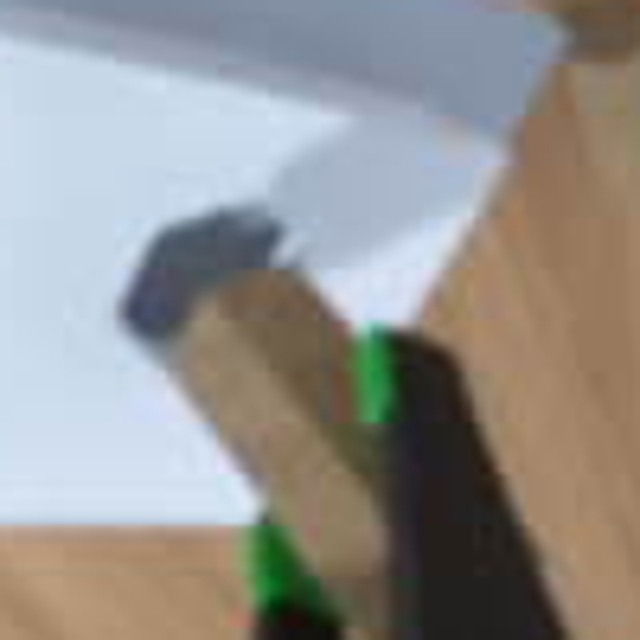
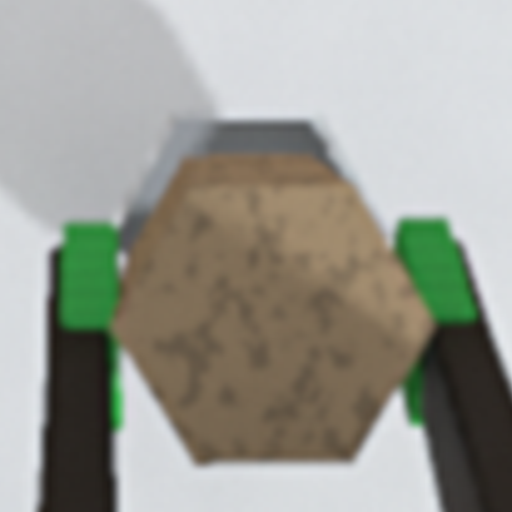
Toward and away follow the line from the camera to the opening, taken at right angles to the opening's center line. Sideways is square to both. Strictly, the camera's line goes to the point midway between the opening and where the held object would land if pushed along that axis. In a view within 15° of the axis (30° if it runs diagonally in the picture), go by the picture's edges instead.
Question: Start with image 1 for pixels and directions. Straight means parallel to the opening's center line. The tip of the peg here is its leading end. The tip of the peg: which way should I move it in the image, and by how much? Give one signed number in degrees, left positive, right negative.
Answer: -1.9°

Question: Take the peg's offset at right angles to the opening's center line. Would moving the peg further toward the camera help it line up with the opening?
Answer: No
